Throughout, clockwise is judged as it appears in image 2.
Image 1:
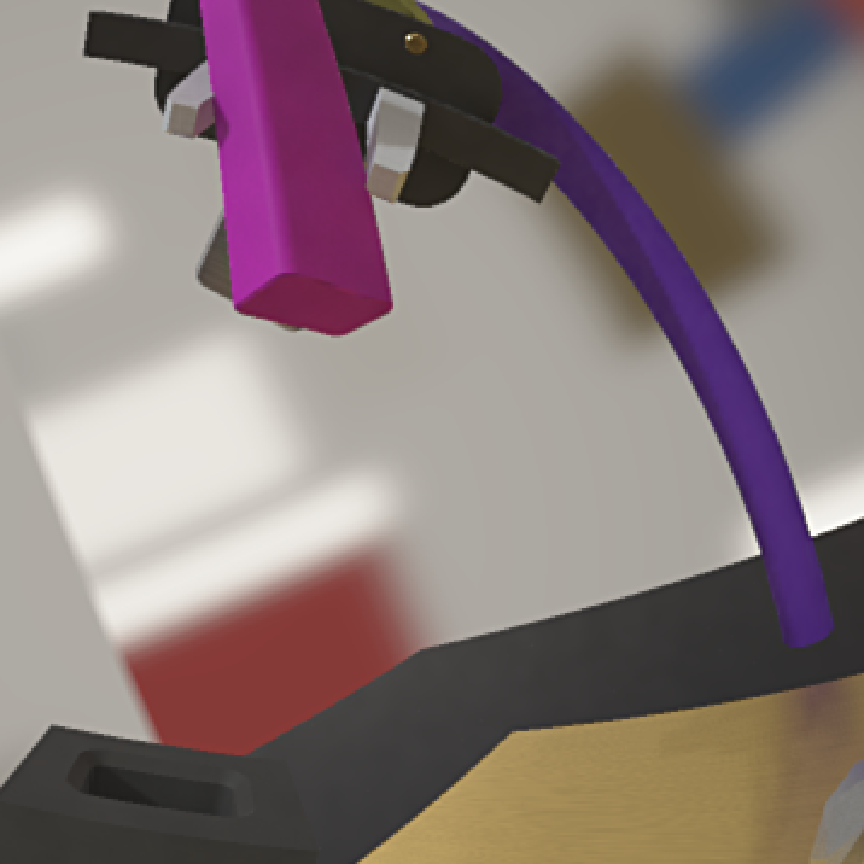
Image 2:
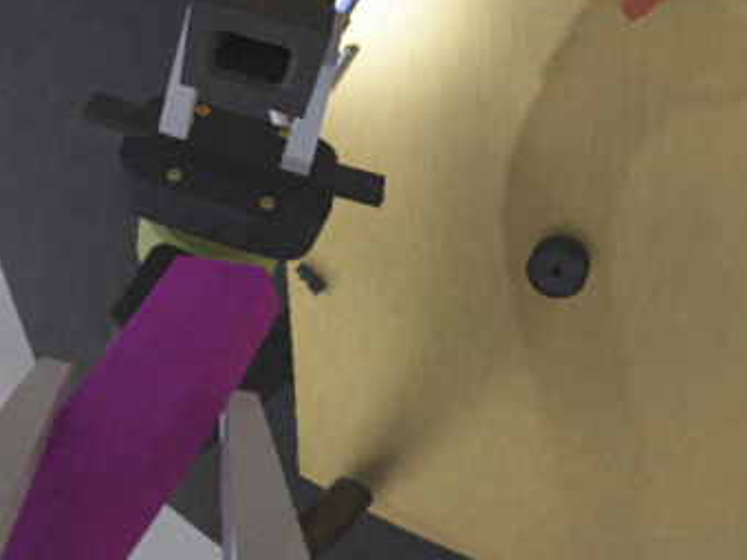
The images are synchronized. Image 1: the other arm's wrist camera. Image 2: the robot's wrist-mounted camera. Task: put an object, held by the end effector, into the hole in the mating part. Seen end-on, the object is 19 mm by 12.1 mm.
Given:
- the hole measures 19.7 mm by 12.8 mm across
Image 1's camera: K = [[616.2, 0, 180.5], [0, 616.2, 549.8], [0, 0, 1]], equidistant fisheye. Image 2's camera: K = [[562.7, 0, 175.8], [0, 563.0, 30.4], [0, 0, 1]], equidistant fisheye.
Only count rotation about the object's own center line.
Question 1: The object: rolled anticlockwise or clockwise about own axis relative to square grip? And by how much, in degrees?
anticlockwise, 28°
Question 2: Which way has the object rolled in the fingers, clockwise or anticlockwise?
anticlockwise
